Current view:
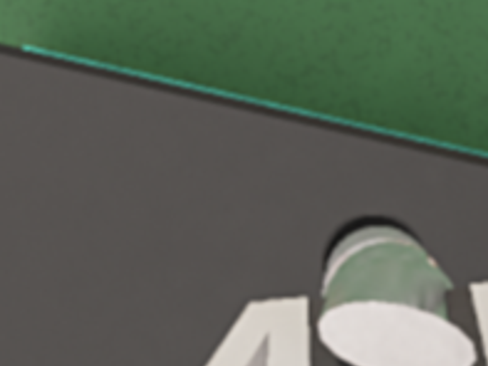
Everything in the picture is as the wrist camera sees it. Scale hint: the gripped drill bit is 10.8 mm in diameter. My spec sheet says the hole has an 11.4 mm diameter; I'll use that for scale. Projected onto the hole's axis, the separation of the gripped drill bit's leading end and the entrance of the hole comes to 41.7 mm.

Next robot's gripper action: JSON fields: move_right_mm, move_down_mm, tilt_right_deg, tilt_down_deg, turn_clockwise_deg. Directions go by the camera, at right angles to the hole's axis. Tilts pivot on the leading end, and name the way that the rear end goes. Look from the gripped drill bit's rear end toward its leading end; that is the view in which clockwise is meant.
{"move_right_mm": 0.0, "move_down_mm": 0.1, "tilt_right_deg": 0, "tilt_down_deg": 0, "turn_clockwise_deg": 0}
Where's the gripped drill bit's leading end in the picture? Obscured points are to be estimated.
(378, 280)
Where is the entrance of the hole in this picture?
(373, 262)
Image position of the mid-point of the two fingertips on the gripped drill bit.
(392, 331)
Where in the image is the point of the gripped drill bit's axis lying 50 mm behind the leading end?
(388, 311)
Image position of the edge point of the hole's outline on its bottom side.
(373, 310)
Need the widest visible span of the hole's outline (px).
96 px
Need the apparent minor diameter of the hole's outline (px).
95 px
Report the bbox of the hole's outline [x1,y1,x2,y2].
[326, 214, 421, 310]
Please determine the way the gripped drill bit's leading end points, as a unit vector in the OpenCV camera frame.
[0.03, 0.07, 1.00]
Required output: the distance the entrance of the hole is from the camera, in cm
28.5 cm
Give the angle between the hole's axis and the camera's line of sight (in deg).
3 deg
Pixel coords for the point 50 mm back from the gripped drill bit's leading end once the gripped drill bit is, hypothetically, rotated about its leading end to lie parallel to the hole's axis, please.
(388, 312)
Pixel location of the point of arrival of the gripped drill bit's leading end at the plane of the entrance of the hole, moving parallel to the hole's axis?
(373, 262)
